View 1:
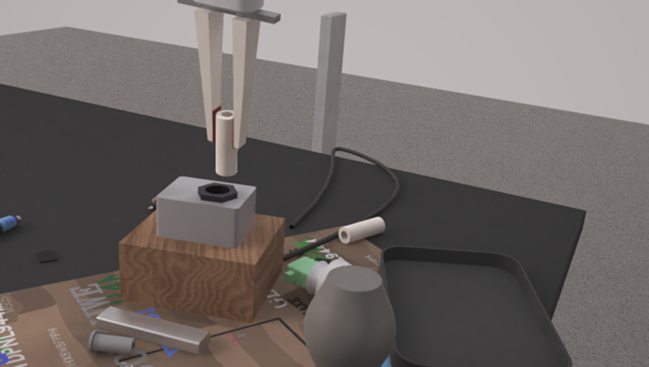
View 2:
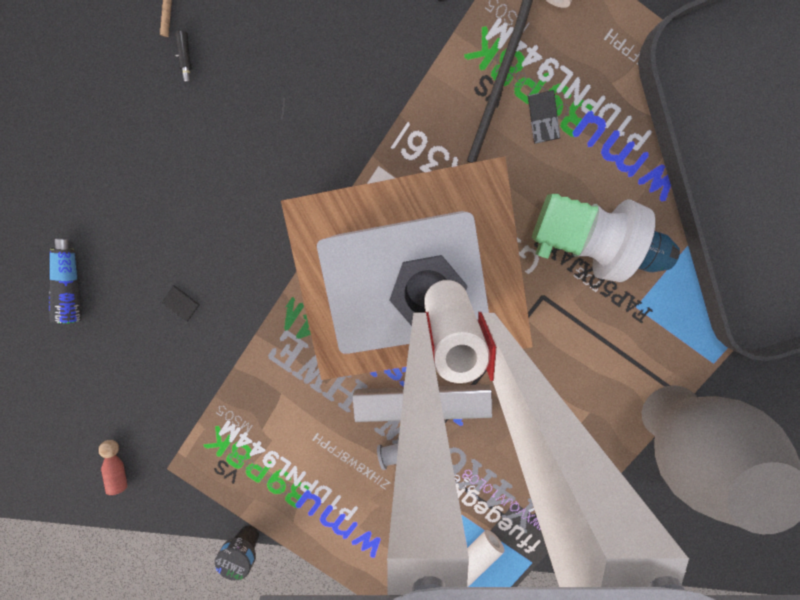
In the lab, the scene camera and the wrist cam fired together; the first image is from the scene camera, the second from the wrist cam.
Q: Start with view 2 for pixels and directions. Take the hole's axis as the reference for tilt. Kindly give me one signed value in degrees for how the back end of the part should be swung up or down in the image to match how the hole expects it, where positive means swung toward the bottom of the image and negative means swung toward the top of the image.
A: -9°
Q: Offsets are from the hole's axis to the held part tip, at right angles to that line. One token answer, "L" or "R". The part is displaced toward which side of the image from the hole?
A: R
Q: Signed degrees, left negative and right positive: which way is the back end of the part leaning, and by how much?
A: +4°
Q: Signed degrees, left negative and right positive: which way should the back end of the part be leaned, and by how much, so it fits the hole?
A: -4°
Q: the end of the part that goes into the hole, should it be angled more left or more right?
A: right
